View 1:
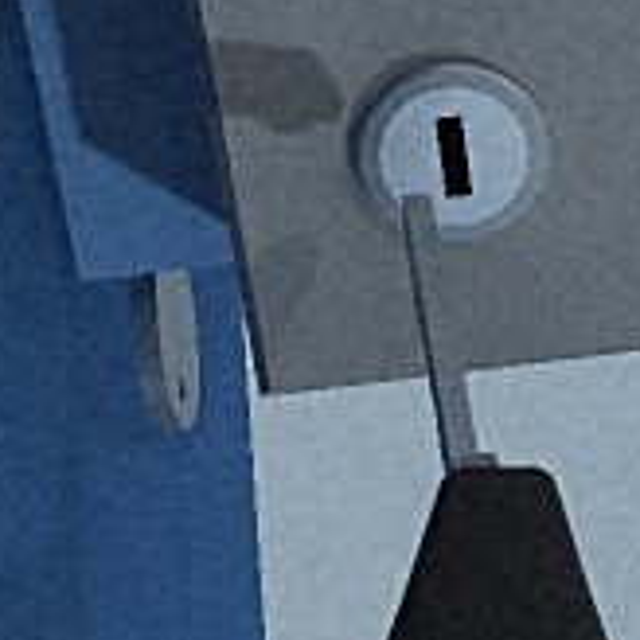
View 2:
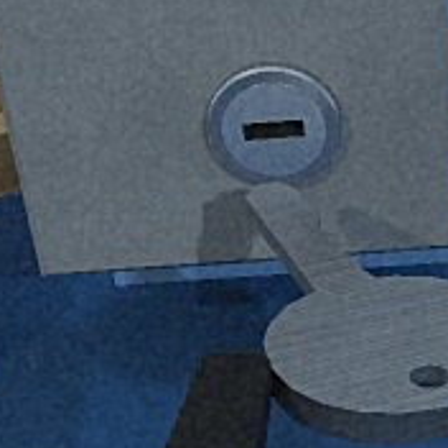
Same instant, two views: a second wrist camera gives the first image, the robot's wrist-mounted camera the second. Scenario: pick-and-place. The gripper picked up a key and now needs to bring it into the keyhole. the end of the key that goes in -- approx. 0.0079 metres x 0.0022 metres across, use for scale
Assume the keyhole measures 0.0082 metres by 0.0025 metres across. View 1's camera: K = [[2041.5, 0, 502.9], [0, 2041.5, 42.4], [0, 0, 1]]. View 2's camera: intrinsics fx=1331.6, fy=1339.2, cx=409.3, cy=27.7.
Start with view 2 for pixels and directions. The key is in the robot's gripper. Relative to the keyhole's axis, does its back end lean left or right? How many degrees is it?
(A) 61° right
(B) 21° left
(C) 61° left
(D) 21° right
D

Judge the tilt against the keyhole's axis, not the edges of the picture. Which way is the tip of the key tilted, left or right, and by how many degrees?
Left, 21 degrees

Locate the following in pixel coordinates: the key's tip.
(268, 190)

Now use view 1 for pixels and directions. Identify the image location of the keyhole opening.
(453, 157)

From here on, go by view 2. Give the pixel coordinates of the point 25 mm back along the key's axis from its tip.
(334, 272)

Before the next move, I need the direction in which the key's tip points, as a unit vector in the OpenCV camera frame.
[-0.39, -0.25, 0.89]

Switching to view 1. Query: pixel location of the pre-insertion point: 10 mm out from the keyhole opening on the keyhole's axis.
(454, 201)

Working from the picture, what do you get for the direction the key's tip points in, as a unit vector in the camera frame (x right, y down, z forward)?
[-0.16, -0.67, 0.72]

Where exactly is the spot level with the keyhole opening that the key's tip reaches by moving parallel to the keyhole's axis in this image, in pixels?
(415, 159)

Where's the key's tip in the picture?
(414, 202)

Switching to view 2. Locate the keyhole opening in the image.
(273, 130)

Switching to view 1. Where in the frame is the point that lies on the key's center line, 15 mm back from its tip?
(437, 333)

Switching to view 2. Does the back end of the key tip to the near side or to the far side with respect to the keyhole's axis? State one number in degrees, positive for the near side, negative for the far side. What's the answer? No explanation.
13

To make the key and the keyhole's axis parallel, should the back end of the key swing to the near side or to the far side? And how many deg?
13° to the far side

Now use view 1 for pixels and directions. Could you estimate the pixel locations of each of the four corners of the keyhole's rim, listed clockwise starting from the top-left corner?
(434, 118), (461, 115), (472, 195), (446, 198)

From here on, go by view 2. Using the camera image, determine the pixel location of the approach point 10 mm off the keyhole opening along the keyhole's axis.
(266, 167)

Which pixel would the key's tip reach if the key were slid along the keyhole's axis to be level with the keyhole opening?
(275, 153)

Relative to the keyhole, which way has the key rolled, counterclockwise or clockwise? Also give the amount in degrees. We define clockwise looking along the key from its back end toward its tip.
6° clockwise

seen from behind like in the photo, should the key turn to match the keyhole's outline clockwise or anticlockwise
anticlockwise

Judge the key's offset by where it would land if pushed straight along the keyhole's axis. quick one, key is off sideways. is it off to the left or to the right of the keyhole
to the right

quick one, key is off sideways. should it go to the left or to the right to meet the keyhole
to the left

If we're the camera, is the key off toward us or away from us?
away from us

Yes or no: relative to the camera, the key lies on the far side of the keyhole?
Yes
